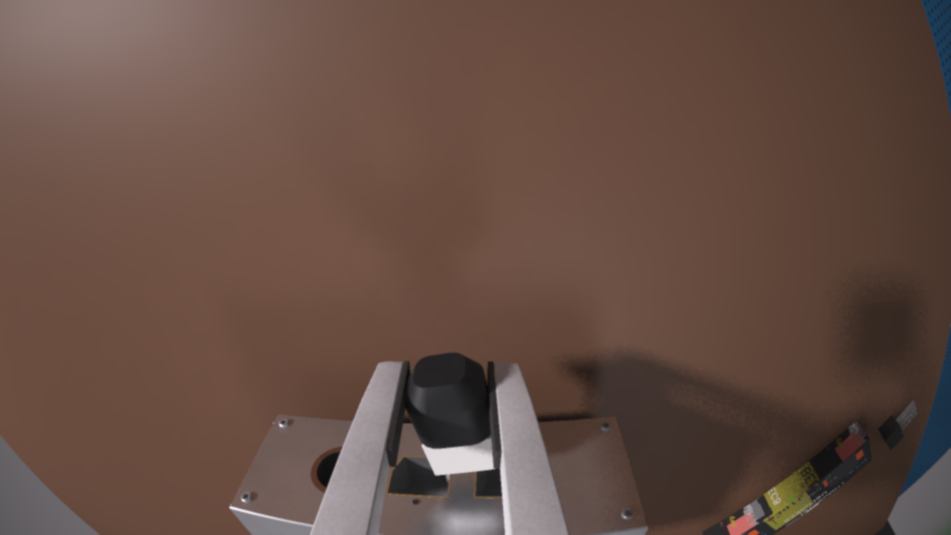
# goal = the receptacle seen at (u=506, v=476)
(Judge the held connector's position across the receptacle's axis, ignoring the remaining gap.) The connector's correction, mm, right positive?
11.8 mm
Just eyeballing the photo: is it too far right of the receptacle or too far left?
It's too far left.
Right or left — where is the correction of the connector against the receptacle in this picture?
Right
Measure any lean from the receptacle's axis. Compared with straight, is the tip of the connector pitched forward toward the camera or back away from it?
The tip is pitched back away from the camera.
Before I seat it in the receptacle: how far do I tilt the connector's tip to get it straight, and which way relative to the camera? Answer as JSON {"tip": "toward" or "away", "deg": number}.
{"tip": "toward", "deg": 3}
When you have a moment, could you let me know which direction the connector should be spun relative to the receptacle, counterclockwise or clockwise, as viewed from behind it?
Clockwise
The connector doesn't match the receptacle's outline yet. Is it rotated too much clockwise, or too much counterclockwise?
It's rotated too much counterclockwise.
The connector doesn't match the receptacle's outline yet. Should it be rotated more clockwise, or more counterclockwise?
It should be rotated more clockwise.
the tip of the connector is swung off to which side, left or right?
right
